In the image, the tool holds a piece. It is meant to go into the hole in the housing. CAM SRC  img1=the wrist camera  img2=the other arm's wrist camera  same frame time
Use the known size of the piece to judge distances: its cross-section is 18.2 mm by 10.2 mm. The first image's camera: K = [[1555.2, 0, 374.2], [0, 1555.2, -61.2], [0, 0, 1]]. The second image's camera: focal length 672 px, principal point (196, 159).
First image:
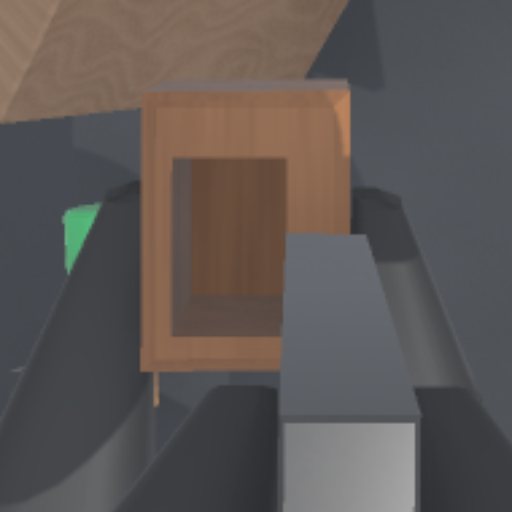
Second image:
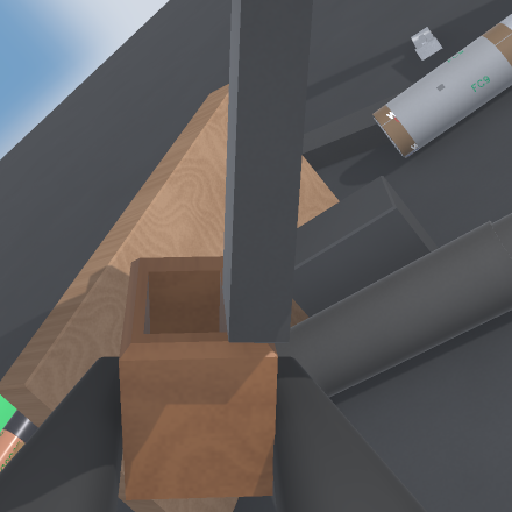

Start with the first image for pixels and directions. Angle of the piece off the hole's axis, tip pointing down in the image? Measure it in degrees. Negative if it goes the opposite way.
0

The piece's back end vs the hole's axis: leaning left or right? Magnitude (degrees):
right, 1 degree

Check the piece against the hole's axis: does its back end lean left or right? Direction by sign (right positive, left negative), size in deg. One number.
1

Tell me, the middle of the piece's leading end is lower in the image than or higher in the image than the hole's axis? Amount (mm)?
lower, 7.3 mm
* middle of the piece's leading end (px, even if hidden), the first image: (325, 305)
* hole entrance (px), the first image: (229, 246)
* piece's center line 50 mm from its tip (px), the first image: (334, 406)
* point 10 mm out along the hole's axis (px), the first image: (224, 259)
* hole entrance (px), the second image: (185, 299)
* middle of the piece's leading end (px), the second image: (253, 315)
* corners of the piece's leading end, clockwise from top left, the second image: (224, 291), (272, 291), (286, 343), (231, 342)
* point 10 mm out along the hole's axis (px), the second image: (184, 252)
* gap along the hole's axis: 0.7 mm
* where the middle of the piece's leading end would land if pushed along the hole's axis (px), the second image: (253, 318)
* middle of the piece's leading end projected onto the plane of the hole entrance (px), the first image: (325, 304)
